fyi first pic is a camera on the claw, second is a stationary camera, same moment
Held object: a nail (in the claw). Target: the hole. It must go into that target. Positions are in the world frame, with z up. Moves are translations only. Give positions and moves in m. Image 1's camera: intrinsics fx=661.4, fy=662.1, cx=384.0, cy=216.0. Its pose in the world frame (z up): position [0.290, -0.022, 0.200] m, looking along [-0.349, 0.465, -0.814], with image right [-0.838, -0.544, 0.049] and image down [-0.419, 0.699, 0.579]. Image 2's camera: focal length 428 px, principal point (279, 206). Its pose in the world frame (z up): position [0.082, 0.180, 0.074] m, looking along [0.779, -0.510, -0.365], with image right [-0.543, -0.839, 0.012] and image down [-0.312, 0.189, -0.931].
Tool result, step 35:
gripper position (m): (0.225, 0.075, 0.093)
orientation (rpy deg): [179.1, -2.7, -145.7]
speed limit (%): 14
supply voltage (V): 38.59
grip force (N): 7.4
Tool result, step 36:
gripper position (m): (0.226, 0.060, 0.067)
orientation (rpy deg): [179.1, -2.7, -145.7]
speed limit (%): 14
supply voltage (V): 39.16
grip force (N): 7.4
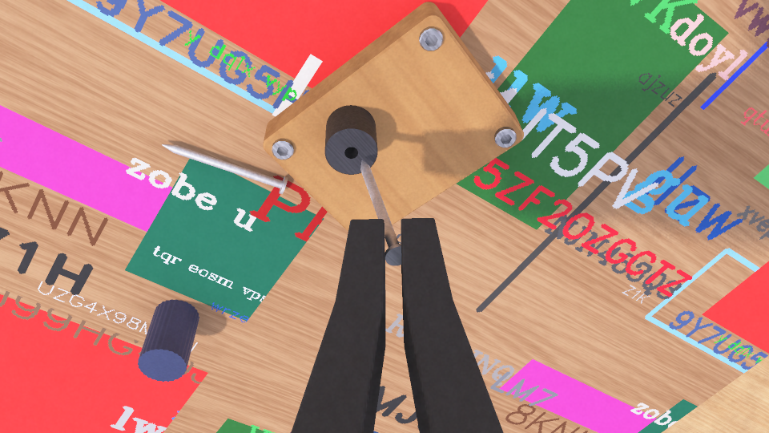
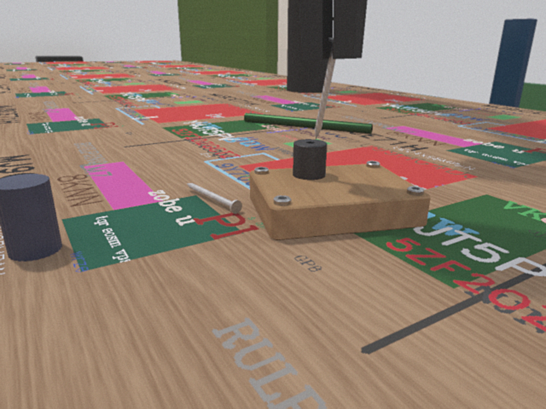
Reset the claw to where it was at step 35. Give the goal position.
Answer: (0.225, 0.075, 0.093)

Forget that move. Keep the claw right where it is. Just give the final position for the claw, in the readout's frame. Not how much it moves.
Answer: (0.226, 0.060, 0.067)
